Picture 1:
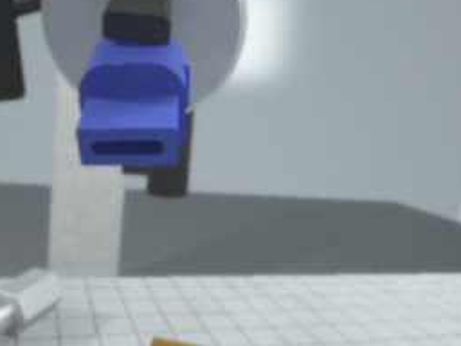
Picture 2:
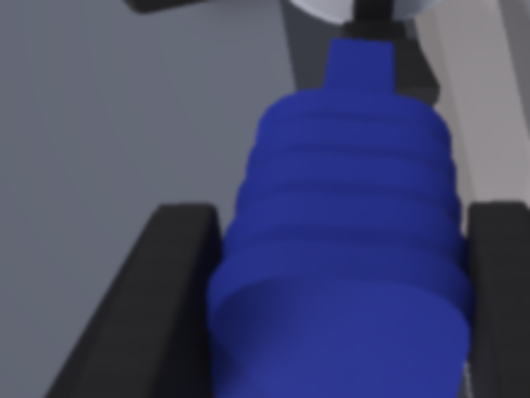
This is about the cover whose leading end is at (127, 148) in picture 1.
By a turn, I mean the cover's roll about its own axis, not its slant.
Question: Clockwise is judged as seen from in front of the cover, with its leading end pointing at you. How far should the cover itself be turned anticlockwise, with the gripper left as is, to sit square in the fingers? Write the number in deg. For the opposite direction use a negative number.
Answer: -6.2
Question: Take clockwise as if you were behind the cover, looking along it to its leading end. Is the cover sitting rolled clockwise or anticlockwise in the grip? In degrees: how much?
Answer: 6.2° clockwise
